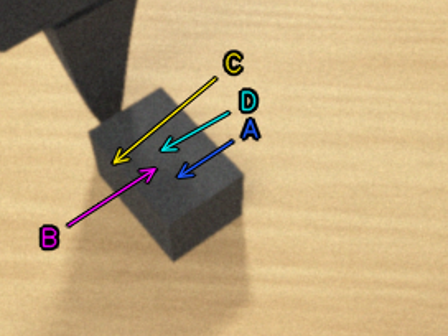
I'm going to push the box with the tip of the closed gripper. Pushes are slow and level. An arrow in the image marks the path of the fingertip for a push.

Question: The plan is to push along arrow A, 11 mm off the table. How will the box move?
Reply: It slides along with almost no turn.
